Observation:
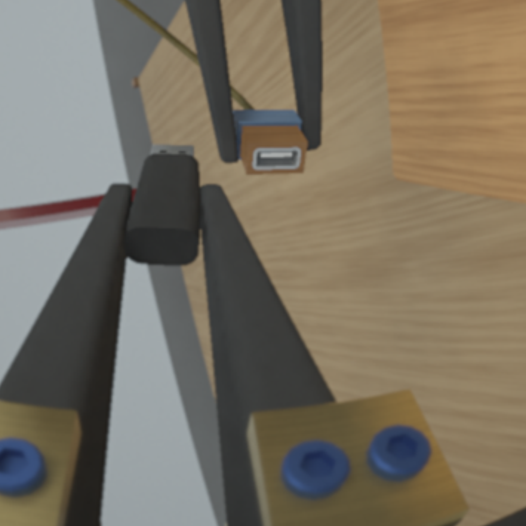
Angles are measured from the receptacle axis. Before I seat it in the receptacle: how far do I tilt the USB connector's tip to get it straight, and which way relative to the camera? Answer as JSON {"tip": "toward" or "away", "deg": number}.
{"tip": "toward", "deg": 5}

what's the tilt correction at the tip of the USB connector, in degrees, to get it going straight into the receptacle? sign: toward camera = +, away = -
+5°

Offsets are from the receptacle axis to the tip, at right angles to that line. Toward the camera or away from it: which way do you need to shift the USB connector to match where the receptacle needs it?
Away

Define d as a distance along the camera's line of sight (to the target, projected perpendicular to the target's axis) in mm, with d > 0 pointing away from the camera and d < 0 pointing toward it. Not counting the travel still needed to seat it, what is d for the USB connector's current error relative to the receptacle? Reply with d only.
-12

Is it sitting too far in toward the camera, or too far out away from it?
Too far in toward the camera

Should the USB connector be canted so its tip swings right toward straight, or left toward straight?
Left

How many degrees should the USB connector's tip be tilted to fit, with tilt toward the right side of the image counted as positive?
-2°

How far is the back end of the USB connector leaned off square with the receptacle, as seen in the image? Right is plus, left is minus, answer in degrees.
-2°

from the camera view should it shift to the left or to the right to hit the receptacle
to the right

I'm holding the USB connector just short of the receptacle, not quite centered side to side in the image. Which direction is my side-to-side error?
Leftward.

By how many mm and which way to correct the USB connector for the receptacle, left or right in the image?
29 mm right
